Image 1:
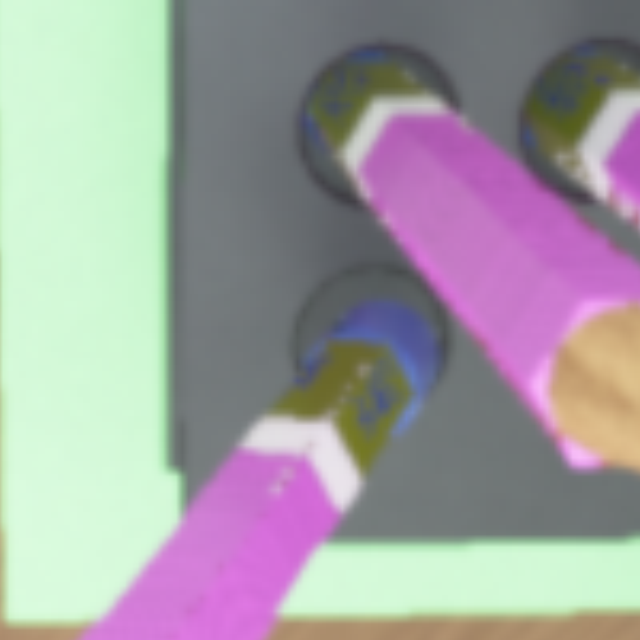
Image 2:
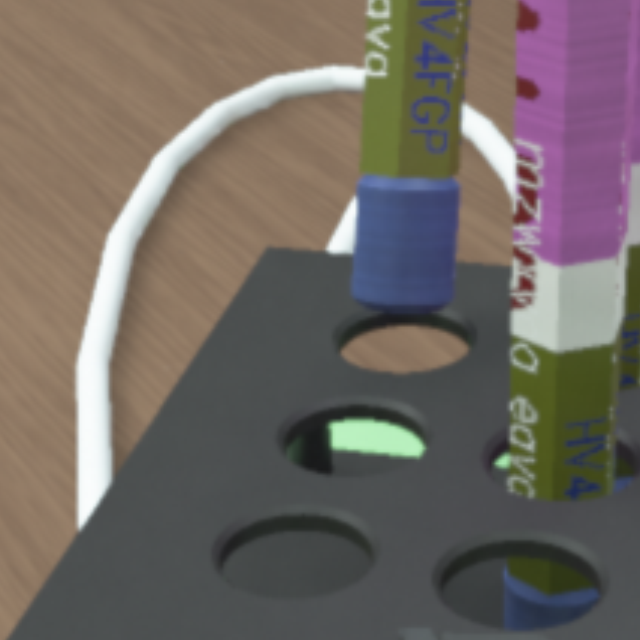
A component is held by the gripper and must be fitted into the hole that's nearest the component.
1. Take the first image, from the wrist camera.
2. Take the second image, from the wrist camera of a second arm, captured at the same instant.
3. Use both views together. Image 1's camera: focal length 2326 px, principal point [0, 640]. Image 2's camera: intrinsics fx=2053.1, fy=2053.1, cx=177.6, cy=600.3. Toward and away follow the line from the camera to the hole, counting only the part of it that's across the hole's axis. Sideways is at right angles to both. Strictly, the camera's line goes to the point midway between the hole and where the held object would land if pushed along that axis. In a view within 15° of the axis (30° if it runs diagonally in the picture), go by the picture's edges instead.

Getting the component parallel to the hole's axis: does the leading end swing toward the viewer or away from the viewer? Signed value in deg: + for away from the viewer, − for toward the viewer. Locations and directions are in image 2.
18
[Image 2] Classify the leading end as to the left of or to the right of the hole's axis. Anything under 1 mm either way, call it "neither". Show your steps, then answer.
Leading end at [401, 306], hole at [404, 336]
Gap along the axis ≈ 3.6 mm
Pushed straight in, it lands at [402, 338]
Its miss has a component of 2.1 px to the left
Scale that way ≈ 10.06 px/mm
Offset = 2.1 / 10.06 = 0.2 mm
Answer: neither
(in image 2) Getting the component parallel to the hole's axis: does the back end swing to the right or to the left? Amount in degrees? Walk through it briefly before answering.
Leading end at [401, 306]
20 mm back along its center line: [413, 99]
If it were straight, that would be at [398, 114]
The difference has a component of 15.9 px to the right
At about 10.65 px/mm, that's 15.9 / 10.65 = 1.5 mm
Its back end leans asin(1.5 / 20) = 4° that way, so its leading end points to the left
Answer: 4 degrees left
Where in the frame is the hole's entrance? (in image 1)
[371, 343]
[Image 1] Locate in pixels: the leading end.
[383, 353]
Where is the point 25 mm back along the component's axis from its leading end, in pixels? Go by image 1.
[329, 429]
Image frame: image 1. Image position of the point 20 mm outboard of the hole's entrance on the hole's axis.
[406, 401]
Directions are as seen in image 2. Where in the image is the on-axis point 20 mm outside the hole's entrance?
[401, 148]
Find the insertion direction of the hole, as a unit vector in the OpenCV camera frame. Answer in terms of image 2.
[0.08, 0.81, 0.58]
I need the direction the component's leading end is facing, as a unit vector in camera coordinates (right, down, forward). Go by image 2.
[-0.02, 0.95, 0.31]
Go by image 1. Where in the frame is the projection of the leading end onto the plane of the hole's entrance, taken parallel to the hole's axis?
[377, 344]
